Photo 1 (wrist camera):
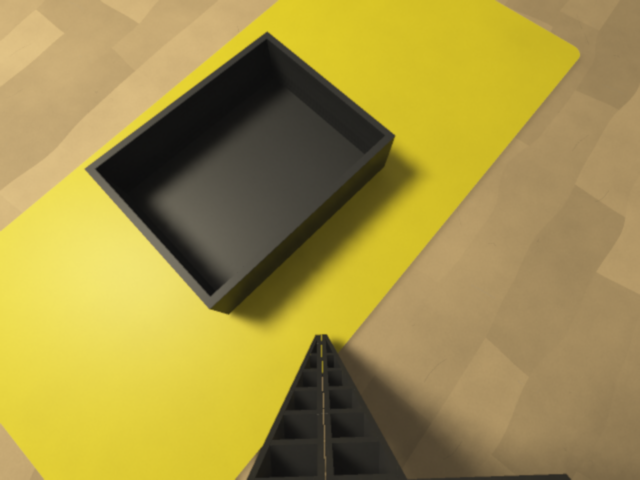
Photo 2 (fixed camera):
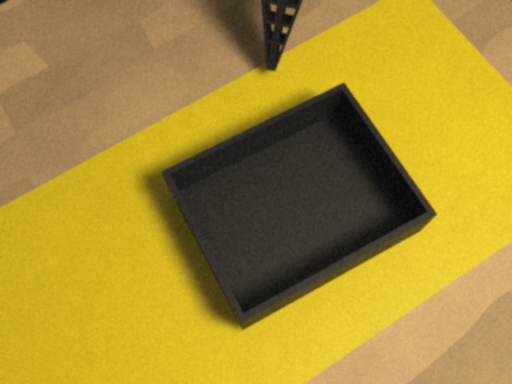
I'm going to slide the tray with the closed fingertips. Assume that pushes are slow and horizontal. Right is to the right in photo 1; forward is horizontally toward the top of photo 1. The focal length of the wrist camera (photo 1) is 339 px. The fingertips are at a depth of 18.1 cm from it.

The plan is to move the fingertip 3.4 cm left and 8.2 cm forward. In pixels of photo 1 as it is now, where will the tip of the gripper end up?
(264, 204)

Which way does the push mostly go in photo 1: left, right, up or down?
up

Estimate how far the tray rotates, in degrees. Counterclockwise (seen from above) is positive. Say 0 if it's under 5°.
0
